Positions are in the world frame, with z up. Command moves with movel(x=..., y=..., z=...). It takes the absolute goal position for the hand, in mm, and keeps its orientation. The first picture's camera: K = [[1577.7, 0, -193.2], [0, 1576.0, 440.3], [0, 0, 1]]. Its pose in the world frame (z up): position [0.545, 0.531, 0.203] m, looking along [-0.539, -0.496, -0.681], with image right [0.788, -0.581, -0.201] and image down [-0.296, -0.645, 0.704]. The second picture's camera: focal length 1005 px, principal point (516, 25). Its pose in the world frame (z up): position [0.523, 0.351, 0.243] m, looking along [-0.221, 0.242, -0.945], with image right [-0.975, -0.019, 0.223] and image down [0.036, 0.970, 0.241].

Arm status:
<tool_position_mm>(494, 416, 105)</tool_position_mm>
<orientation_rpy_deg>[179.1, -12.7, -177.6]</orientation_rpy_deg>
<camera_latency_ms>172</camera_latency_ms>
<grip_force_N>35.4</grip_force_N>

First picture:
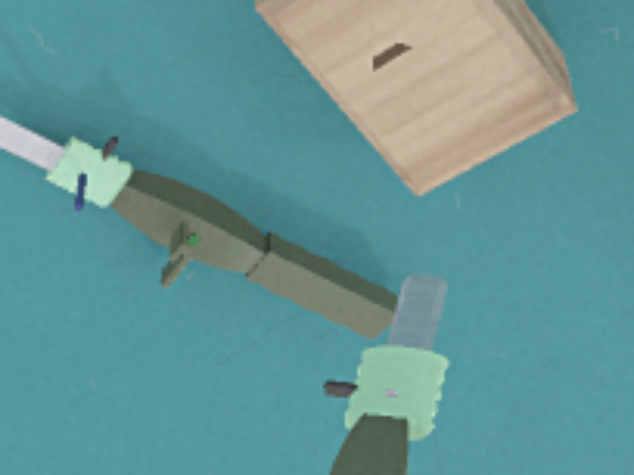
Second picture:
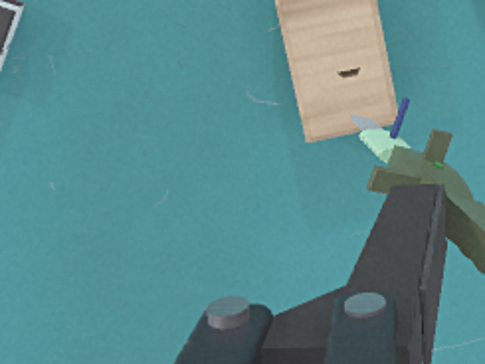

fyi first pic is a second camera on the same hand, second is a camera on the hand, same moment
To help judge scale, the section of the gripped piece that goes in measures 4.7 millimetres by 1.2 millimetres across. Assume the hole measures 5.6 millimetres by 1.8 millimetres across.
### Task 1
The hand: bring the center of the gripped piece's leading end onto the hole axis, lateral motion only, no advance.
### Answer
movel(x=493, y=419, z=105)
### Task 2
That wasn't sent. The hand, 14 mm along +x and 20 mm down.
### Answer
movel(x=508, y=416, z=85)
